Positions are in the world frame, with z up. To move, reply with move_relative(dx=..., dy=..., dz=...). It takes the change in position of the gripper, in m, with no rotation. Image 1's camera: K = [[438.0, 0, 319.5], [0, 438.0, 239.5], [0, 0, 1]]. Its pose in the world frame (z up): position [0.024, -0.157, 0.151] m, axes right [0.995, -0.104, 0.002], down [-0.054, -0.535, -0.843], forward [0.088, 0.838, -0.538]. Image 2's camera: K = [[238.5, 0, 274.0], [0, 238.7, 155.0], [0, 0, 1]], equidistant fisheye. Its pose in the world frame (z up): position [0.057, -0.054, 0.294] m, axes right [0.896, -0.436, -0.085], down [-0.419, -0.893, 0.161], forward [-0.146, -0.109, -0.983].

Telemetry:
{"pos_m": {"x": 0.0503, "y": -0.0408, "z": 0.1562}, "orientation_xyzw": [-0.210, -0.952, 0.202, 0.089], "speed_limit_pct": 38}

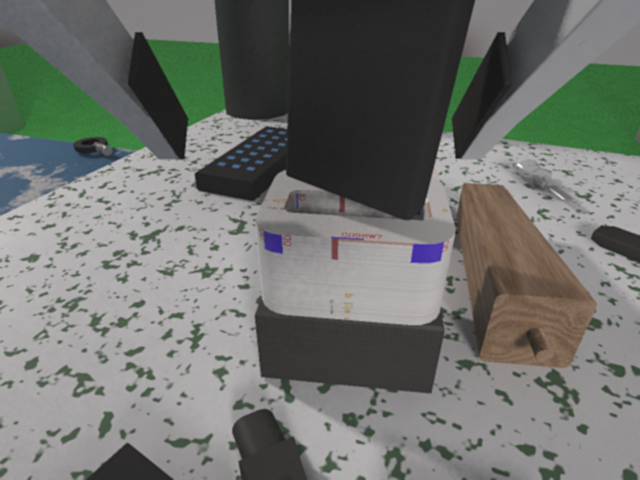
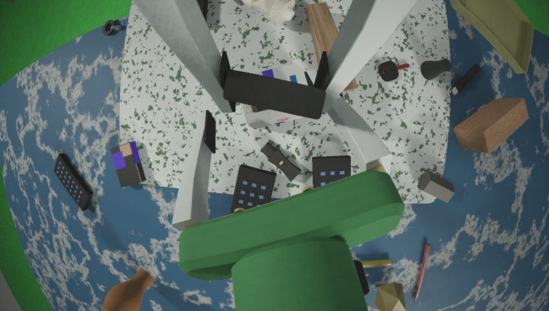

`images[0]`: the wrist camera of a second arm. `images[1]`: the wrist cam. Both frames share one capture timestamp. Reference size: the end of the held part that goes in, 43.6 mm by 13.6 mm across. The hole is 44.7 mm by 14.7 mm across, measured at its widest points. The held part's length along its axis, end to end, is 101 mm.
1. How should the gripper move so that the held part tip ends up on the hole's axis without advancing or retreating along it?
move_relative(dx=0.0023, dy=0.0027, dz=0.0000)

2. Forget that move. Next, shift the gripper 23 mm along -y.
move_relative(dx=0.0000, dy=-0.0230, dz=0.0000)
